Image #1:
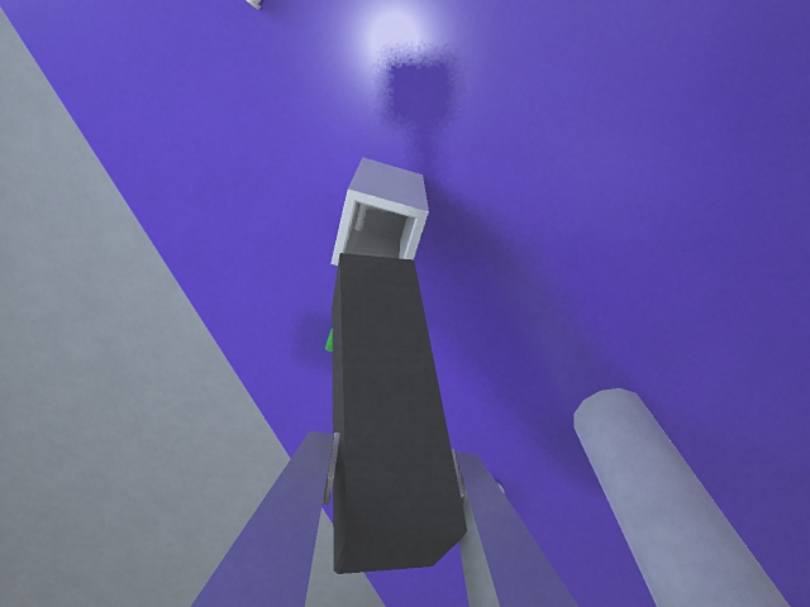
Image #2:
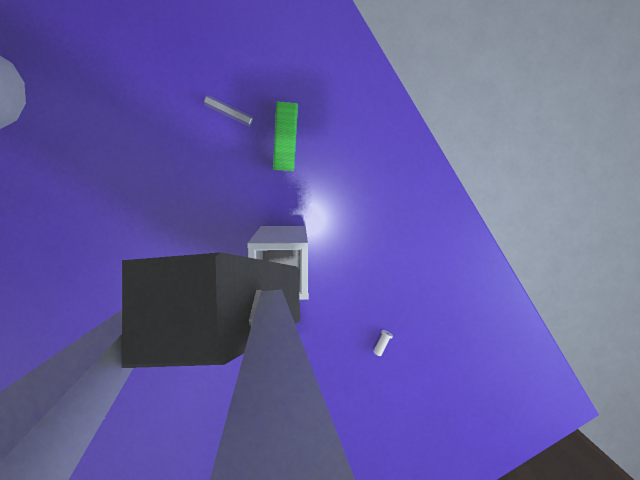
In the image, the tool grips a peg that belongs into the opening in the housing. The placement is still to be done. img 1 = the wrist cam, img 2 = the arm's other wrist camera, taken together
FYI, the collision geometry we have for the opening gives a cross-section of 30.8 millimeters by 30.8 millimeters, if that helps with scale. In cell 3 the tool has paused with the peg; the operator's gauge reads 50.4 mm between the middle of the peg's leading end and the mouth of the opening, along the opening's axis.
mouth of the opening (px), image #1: (378, 238)
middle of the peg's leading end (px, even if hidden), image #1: (371, 281)
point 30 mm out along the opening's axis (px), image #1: (375, 261)
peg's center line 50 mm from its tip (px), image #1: (380, 384)
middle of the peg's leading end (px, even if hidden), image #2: (273, 294)
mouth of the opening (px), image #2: (278, 271)
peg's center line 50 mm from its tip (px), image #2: (240, 299)
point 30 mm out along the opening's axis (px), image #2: (275, 284)
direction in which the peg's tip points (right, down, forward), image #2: [0.14, 0.11, 0.98]
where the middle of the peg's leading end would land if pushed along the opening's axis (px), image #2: (278, 271)
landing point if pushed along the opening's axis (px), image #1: (377, 239)

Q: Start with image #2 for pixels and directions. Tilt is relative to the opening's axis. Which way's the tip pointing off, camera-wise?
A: Away from the camera.

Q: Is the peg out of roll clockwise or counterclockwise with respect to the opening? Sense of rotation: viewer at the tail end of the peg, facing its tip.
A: counterclockwise

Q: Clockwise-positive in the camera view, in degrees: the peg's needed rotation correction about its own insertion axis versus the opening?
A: 4°

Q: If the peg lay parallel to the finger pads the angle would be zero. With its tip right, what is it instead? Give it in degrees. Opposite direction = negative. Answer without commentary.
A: +10

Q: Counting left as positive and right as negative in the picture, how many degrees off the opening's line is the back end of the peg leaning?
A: 15°

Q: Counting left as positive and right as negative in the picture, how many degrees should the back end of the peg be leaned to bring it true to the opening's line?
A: -15°

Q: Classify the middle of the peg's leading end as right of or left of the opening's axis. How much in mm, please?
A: right, 0.1 mm

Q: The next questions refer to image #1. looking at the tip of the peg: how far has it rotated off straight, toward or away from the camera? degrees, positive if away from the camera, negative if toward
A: -18°

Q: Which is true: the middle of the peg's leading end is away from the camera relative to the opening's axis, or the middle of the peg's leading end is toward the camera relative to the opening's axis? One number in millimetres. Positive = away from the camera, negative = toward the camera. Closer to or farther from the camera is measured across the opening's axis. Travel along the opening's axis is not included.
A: +0.4

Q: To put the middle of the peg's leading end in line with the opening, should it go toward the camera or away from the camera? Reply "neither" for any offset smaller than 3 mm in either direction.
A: neither
